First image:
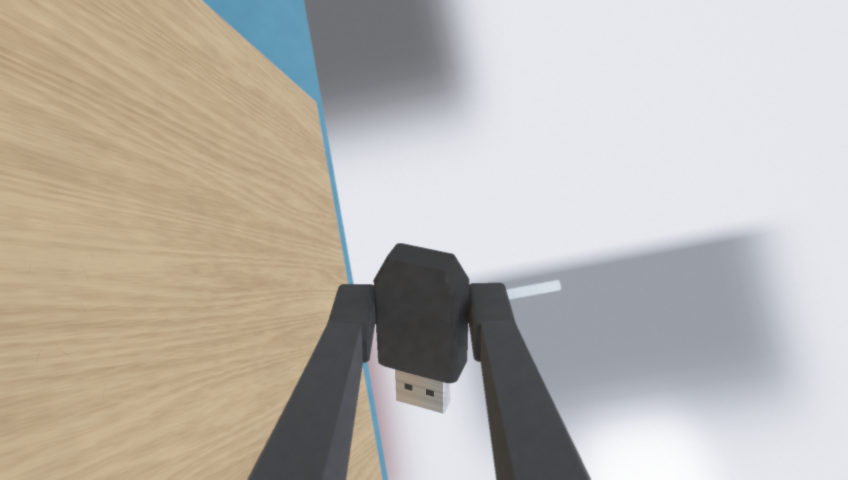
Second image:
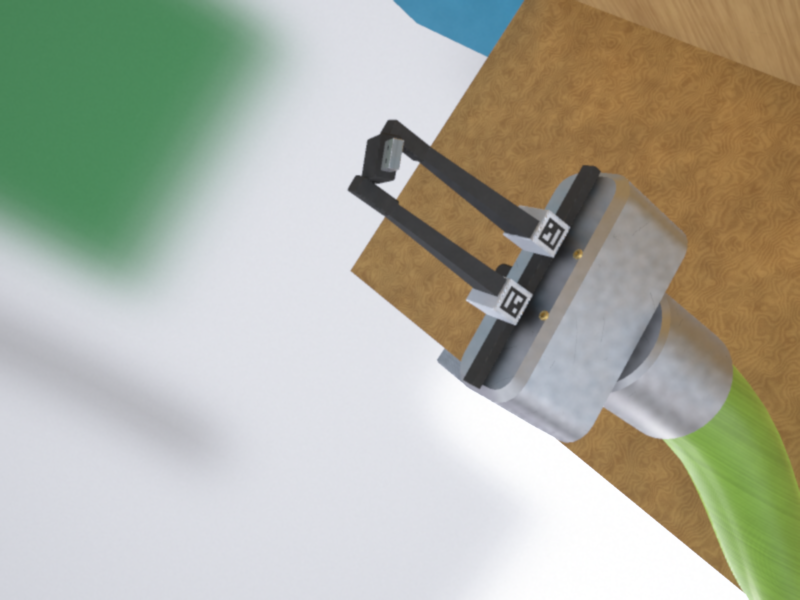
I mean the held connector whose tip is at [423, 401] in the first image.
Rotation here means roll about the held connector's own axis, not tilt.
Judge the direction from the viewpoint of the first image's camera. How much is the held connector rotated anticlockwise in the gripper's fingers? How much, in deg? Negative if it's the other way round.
-22
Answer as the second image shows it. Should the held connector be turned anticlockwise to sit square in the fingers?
No
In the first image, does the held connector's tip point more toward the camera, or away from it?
Away
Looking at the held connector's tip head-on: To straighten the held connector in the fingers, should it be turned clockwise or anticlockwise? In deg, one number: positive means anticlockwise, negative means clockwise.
-22
